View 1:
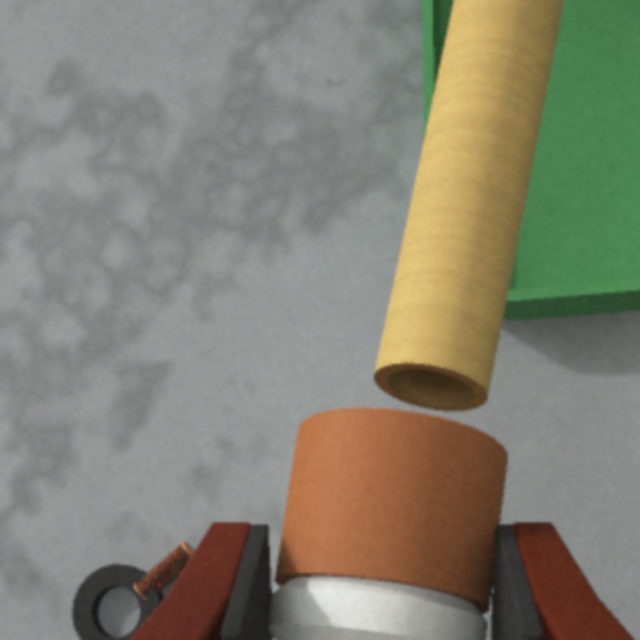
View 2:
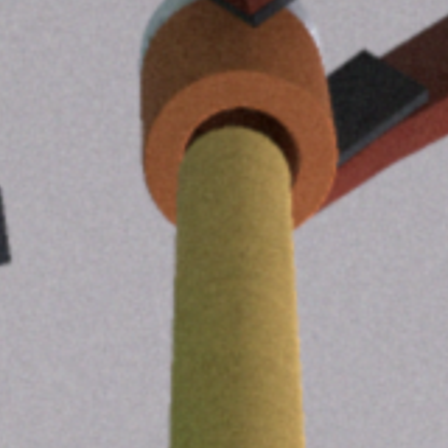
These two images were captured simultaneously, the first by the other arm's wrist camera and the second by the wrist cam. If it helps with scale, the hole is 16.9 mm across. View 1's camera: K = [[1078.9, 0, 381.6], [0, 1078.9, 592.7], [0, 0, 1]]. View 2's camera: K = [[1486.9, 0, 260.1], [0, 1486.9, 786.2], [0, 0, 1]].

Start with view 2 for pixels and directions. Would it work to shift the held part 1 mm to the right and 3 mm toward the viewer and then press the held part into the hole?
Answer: Not yet. That move goes the wrong way. Tilt the held part's back end 2° to the right and 3° away from the viewer, pivoting on its tip. Move the held part 1 mm to the right and 3 mm away from the viewer. Then push it straight in.
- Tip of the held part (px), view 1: (430, 388)
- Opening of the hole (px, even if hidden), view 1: (403, 443)
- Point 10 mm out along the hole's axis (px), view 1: (412, 373)
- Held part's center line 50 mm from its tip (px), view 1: (494, 71)
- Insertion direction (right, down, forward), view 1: [-0.14, 0.98, -0.15]
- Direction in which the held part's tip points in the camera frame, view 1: [-0.20, 0.96, -0.18]
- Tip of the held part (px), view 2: (233, 181)
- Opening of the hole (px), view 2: (240, 163)
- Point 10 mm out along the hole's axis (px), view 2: (243, 202)
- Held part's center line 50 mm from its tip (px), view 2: (236, 398)
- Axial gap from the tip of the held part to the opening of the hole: 9 mm
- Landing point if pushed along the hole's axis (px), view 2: (230, 148)
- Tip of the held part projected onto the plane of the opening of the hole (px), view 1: (422, 447)

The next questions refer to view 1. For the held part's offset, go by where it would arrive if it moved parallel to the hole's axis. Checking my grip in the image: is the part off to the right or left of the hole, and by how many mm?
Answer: Right, 3 mm

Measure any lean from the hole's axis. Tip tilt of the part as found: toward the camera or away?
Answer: As found, the tip is tilted 2° toward the camera.

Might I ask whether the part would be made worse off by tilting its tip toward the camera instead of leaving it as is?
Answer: Yes
